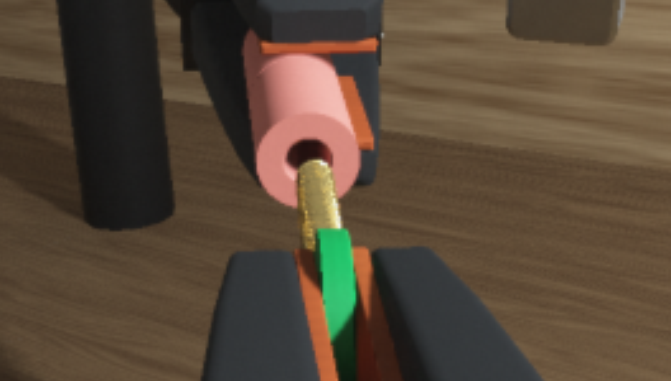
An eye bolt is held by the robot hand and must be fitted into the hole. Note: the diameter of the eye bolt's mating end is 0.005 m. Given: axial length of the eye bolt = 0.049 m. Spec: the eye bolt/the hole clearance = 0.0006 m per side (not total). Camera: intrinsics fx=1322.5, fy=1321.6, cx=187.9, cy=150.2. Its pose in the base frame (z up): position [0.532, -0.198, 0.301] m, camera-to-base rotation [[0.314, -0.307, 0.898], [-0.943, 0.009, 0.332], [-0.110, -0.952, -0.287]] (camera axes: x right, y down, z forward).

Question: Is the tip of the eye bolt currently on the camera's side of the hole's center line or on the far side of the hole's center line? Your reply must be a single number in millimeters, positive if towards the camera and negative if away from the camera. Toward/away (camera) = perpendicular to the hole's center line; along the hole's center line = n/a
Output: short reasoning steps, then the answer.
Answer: Tip at (314, 177), hole at (308, 161)
Gap along the axis ≈ 10.8 mm
Pushed straight in, it lands at (307, 144)
Its miss has a component of 16.2 px towards the camera
Scale that way ≈ 6.81 px/mm
Offset = 16.2 / 6.81 = 2.4 mm
Answer: 2.4
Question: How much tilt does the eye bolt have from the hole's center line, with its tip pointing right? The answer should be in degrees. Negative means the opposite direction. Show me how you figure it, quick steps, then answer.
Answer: Tip at (314, 177)
30 mm back along its center line: (328, 293)
If it were straight, that would be at (339, 291)
The difference has a component of 11.0 px left
At about 9.47 px/mm, that's 11.0 / 9.47 = 1.2 mm
Its back end leans asin(1.2 / 30) = 2° that way, so its tip points right
Answer: 2
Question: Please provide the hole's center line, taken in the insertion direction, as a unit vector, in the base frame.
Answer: [0.95, 0.30, 0.10]
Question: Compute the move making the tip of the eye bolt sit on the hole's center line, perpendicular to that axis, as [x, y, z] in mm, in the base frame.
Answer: [0.2, 0.2, -2.4]
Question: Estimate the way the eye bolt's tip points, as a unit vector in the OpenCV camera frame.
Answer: [0.04, -0.39, 0.92]
